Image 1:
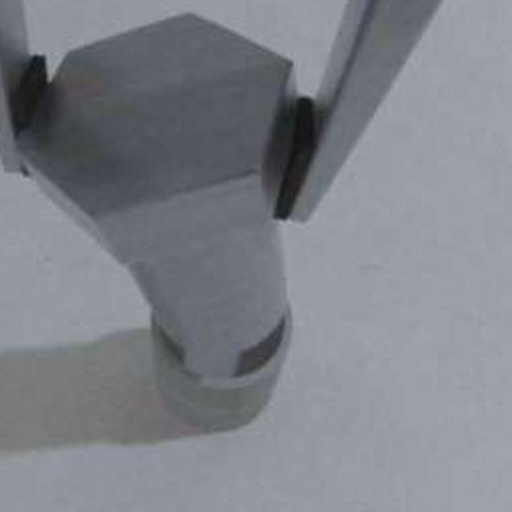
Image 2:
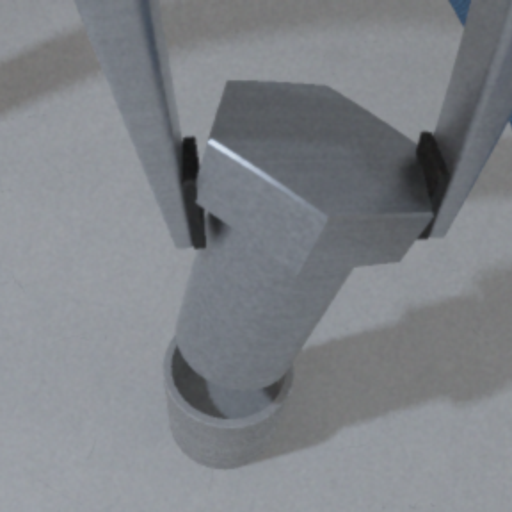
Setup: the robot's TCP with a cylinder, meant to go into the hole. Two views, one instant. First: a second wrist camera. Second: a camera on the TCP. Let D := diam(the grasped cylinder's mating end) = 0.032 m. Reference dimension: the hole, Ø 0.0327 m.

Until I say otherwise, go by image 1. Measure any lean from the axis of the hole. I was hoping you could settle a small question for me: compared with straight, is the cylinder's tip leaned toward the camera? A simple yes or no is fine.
No
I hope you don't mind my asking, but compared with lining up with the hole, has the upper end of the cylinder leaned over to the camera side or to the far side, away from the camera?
Camera side
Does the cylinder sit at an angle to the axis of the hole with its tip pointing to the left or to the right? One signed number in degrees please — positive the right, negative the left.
11
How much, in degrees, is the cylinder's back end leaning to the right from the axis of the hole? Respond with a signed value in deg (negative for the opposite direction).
-11
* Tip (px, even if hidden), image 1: (220, 296)
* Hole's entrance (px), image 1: (222, 319)
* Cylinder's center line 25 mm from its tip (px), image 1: (201, 239)
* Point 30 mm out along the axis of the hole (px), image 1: (228, 255)
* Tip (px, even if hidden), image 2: (234, 340)
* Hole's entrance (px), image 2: (228, 365)
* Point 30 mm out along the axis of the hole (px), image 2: (235, 305)
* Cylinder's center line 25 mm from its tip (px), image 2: (261, 279)
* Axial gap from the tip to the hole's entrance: 12.9 mm
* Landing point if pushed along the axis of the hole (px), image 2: (231, 363)
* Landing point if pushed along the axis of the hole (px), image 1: (218, 321)
